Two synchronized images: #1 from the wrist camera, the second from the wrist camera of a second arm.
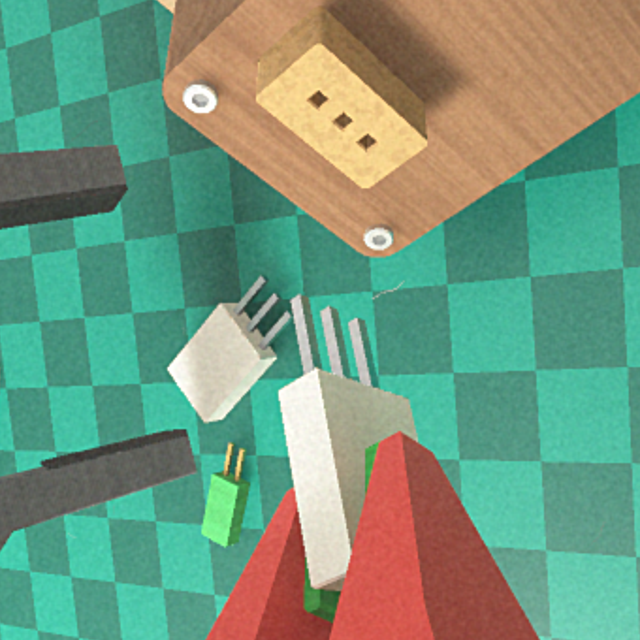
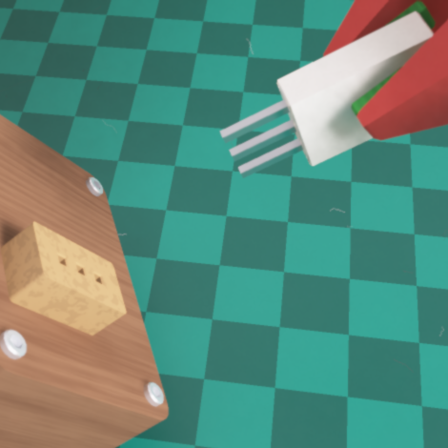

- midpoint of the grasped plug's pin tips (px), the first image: [329, 310]
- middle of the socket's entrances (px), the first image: [343, 121]
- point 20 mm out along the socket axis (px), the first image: [345, 219]
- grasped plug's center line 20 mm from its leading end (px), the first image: [359, 461]
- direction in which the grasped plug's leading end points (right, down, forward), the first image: [-0.18, -0.91, 0.38]
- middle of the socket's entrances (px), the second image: [81, 269]
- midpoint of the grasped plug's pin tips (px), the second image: [231, 155]
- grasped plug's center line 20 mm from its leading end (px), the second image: [344, 101]
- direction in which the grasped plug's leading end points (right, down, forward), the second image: [-0.89, 0.41, 0.20]
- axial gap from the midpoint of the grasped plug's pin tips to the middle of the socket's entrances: 36.6 mm
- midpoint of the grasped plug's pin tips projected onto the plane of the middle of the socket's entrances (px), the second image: [74, 269]
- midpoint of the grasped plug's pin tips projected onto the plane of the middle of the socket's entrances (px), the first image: [328, 116]

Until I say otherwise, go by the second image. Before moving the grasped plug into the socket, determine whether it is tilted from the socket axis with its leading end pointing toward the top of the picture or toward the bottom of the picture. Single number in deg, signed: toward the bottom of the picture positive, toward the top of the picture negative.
-10

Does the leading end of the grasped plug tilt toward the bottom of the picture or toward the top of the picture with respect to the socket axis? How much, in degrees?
up, 10°

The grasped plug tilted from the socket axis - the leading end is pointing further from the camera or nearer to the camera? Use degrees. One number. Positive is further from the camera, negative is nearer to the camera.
-11

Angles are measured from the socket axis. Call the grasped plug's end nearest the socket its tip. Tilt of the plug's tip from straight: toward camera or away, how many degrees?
Toward, 11°

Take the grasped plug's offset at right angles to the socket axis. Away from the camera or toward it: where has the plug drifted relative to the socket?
Toward it

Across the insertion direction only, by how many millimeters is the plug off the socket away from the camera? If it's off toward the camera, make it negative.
-2.2 mm

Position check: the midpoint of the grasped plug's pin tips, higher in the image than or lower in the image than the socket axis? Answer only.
higher

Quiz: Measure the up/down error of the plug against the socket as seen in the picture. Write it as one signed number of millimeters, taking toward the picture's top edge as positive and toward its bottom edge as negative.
+0.8 mm

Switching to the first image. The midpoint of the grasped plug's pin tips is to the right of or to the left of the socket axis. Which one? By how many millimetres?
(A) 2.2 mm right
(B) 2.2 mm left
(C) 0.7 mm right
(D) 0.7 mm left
B

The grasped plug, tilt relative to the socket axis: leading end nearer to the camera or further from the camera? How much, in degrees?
nearer, 11°

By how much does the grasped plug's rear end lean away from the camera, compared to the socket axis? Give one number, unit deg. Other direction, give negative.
11
